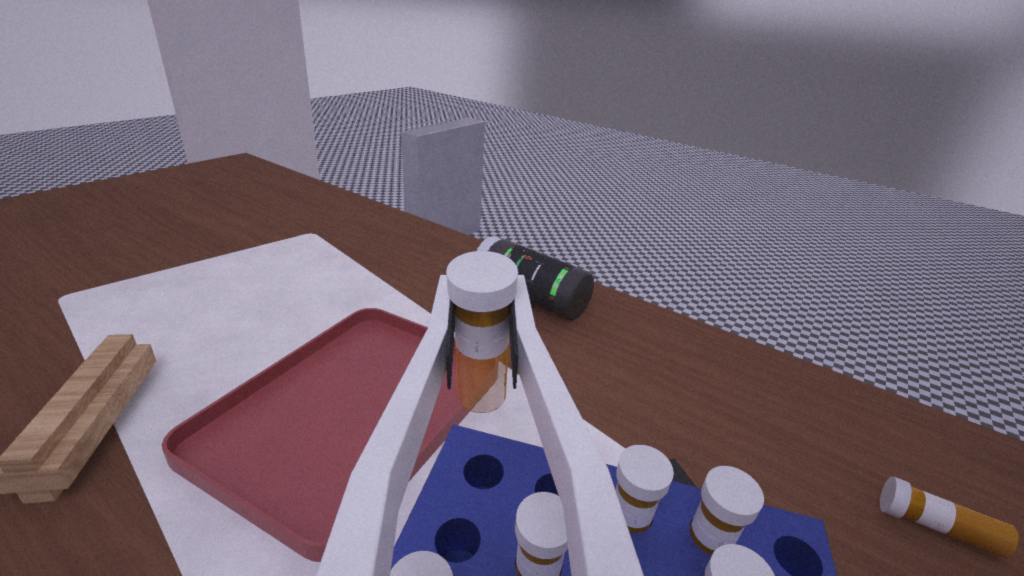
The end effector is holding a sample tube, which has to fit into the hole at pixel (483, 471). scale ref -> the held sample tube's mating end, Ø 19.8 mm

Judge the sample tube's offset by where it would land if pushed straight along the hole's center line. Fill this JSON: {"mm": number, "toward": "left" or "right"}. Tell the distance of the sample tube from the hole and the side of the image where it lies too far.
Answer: {"mm": 2, "toward": "left"}

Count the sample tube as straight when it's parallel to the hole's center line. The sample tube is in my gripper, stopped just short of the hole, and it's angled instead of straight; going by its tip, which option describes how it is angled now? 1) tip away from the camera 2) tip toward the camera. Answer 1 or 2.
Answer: 1

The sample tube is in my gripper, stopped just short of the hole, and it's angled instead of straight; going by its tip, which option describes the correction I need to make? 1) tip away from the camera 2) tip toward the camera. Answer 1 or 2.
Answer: 2

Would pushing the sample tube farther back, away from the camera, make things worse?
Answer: No
